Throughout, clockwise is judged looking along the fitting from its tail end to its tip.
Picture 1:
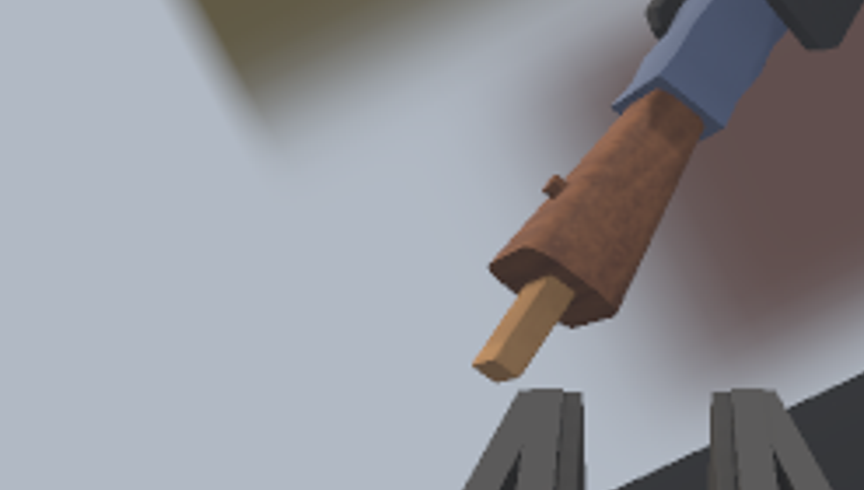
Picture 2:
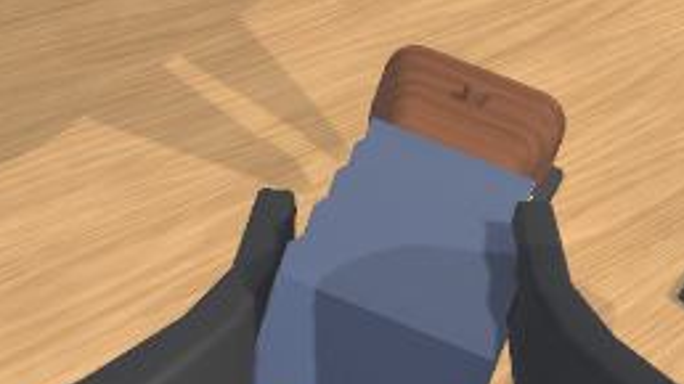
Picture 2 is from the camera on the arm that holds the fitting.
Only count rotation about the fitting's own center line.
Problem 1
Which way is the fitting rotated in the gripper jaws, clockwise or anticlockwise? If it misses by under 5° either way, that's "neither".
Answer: clockwise
